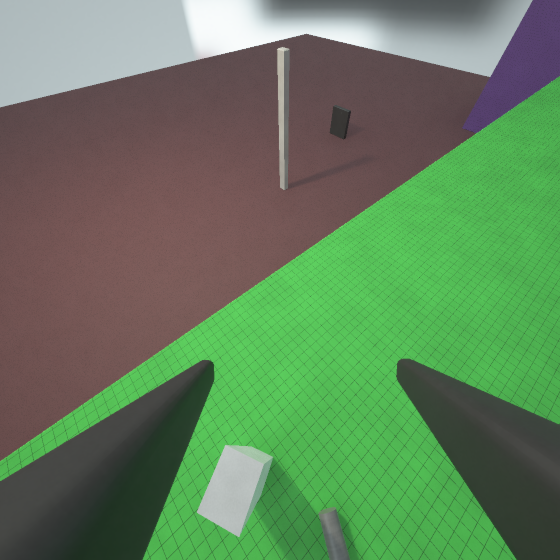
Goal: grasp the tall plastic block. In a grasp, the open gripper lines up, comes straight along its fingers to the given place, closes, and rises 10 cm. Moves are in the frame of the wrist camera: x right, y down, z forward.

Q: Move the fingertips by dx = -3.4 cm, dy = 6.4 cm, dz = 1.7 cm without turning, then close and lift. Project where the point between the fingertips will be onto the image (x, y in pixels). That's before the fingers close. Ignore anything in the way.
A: [240, 474]

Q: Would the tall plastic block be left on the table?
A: No

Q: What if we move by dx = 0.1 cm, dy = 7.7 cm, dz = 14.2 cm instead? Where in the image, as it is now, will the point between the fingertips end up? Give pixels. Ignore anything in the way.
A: [292, 392]

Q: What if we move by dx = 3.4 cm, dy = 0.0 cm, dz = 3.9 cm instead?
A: [351, 347]

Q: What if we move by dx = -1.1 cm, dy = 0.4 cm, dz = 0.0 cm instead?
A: [282, 378]

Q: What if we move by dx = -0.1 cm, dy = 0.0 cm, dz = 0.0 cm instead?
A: [302, 370]

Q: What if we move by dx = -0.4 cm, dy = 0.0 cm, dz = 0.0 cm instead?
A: [297, 370]

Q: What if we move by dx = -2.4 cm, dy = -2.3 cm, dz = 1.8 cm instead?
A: [259, 316]
